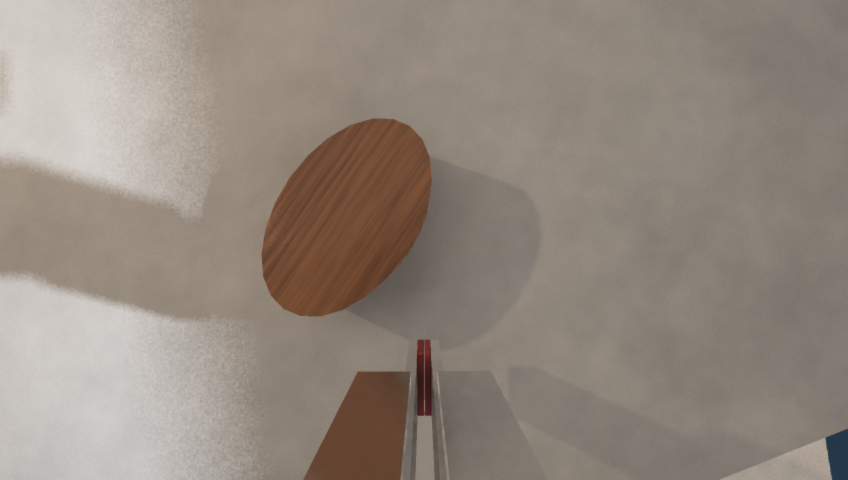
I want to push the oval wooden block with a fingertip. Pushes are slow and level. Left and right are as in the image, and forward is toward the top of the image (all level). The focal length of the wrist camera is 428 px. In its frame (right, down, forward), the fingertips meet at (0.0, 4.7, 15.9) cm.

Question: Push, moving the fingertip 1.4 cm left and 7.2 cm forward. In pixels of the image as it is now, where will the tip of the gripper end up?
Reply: (387, 173)

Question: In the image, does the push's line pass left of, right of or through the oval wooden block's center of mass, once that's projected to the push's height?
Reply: Right of it

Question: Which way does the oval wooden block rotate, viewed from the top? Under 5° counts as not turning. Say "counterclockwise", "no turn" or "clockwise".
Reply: counterclockwise

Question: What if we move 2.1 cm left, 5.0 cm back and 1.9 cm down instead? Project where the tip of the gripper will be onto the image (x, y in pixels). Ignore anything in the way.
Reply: (374, 475)

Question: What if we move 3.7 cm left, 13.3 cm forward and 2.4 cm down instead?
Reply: (337, 38)
